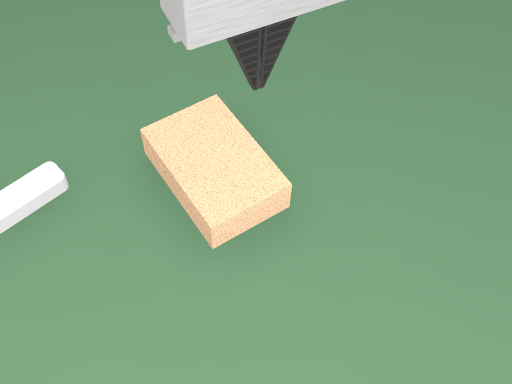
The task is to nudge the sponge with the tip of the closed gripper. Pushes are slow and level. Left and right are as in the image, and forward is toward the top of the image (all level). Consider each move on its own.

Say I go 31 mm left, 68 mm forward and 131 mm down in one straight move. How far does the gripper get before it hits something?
About 112 mm

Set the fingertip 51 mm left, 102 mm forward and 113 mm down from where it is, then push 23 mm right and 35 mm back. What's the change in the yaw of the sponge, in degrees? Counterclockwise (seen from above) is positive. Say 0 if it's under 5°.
-9

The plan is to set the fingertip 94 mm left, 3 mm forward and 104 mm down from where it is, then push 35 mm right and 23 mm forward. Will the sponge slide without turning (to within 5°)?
No
